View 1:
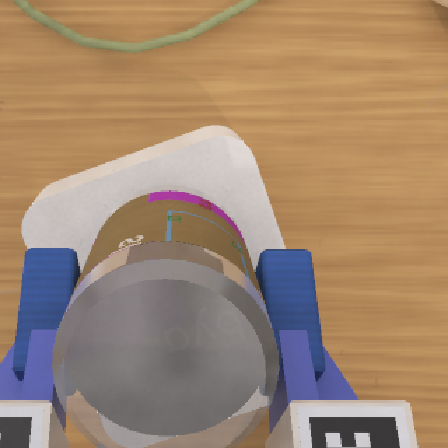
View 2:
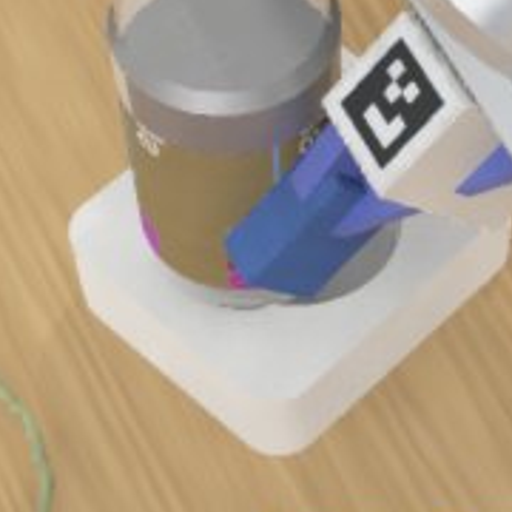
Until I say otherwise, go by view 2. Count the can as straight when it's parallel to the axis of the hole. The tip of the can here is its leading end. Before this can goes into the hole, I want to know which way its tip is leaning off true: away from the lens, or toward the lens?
Away from the lens
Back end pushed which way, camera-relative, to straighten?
Away from the camera.
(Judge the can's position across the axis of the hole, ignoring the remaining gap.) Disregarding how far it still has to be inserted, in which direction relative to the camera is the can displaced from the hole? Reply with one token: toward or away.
toward
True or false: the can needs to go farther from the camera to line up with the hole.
True
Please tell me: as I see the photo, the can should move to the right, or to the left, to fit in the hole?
To the right
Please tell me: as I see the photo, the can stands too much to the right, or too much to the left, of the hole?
Too much to the left
